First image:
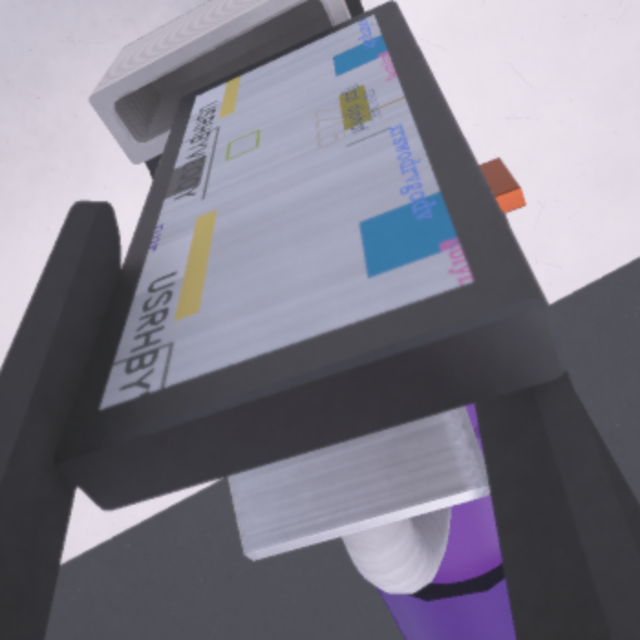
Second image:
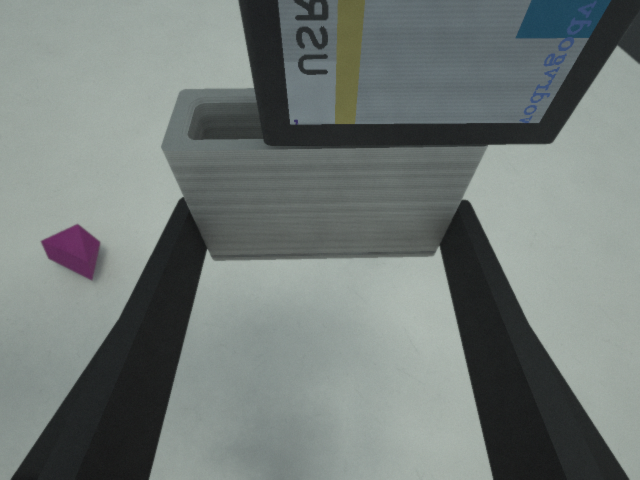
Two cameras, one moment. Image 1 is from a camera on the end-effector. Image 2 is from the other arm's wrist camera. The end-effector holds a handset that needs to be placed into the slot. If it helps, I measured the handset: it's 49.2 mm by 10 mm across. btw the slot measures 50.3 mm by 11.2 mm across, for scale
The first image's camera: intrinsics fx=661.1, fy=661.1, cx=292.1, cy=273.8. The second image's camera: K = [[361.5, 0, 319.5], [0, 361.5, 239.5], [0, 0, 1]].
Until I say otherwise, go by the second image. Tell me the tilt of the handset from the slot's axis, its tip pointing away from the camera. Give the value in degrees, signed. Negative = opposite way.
1
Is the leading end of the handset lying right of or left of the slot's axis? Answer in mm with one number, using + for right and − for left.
14.6
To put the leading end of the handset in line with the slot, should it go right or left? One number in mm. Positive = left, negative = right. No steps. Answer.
14.6
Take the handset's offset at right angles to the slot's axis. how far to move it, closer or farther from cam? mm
farther, 3.0 mm
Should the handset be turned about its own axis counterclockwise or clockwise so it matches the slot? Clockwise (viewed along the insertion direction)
counterclockwise
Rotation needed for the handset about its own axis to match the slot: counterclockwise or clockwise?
counterclockwise
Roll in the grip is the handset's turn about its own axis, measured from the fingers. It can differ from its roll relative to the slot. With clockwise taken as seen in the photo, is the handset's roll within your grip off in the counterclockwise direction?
Yes
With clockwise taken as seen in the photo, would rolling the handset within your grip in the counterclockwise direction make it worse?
Yes
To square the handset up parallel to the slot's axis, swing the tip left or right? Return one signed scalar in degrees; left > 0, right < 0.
1
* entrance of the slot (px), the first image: x=222, y=76
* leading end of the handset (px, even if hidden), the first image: x=292, y=71
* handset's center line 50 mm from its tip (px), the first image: x=293, y=185
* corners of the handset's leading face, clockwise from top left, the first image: x=183, y=98, x=393, y=1, x=407, y=42, x=202, y=133
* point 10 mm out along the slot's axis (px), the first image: x=218, y=92
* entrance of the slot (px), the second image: x=324, y=115
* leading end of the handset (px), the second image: x=404, y=128
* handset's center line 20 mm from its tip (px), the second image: x=431, y=4
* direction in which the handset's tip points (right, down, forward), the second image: [0.01, 0.56, 0.83]
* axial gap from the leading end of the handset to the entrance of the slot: 1.0 mm
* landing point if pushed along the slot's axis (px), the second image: x=403, y=133
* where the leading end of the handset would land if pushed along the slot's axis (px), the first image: x=292, y=69
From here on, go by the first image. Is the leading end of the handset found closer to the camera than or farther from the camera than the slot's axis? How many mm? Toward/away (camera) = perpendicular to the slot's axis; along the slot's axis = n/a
closer, 3.3 mm
